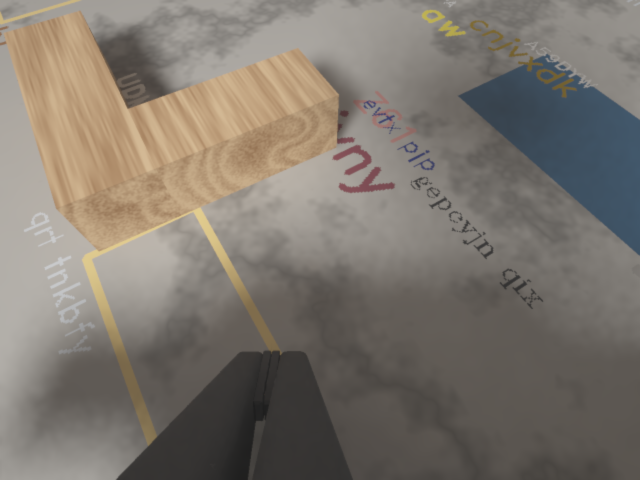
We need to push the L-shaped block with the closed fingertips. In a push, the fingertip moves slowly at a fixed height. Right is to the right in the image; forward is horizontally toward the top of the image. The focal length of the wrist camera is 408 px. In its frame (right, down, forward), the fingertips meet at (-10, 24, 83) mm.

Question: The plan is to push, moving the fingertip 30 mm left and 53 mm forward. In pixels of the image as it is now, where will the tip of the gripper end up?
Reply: (173, 159)

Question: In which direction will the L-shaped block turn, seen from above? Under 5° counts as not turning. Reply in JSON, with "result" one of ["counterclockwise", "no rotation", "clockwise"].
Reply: {"result": "no rotation"}
